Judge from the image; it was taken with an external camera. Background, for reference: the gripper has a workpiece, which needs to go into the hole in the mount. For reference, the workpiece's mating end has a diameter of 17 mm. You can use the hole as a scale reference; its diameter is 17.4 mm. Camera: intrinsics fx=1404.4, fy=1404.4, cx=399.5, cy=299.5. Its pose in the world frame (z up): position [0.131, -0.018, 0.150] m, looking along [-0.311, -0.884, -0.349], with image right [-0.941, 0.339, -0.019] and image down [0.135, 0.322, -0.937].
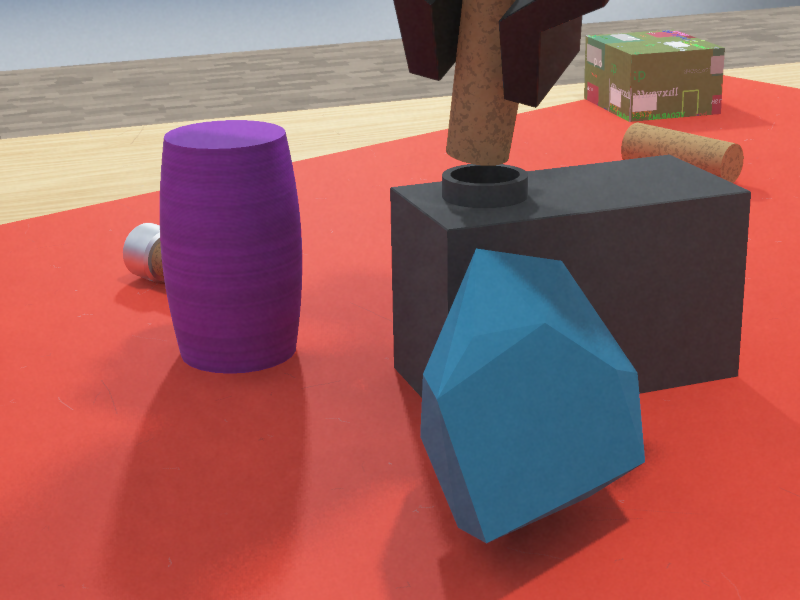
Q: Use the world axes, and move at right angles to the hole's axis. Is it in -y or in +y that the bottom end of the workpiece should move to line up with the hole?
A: +y
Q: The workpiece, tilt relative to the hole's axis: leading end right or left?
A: Left
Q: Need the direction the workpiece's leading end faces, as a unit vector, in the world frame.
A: [0.10, -0.12, -0.99]
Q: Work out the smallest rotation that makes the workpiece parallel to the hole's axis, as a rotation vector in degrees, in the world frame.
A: [7, 6, 0]
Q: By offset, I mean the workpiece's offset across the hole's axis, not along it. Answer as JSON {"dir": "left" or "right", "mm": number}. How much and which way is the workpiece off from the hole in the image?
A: {"dir": "left", "mm": 1.9}
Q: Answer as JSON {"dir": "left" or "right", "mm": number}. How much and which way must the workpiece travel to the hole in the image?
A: {"dir": "right", "mm": 1.9}
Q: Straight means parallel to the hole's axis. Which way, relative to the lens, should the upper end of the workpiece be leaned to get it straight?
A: Away from the lens
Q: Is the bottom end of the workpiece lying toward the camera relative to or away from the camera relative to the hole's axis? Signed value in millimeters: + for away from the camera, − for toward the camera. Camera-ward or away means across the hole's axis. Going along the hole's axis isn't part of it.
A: 1.4
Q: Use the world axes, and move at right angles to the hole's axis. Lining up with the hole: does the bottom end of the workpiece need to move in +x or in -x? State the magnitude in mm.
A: -x, 1.3 mm
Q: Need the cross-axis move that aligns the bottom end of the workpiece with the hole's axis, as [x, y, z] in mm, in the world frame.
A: [-1.3, 2.0, 0.0]
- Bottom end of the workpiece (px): (477, 154)
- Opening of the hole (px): (485, 174)
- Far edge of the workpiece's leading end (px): (477, 144)
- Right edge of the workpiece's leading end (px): (508, 158)
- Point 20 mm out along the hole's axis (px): (485, 95)
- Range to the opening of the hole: 35.4 cm
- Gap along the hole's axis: 4.8 mm
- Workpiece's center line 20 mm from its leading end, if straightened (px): (477, 75)
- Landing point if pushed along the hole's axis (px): (477, 172)
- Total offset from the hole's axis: 2.4 mm
